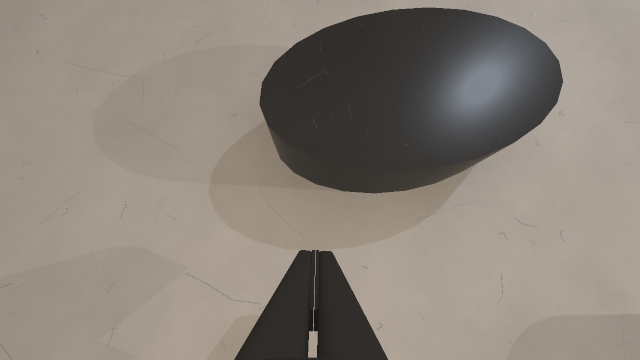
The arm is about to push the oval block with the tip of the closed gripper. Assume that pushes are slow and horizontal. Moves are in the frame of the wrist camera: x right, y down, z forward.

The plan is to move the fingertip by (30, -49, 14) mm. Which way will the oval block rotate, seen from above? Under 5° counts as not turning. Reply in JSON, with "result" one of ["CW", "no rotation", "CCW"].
{"result": "no rotation"}

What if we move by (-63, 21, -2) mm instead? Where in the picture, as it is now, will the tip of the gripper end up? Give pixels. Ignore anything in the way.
(150, 319)

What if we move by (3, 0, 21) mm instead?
(322, 248)
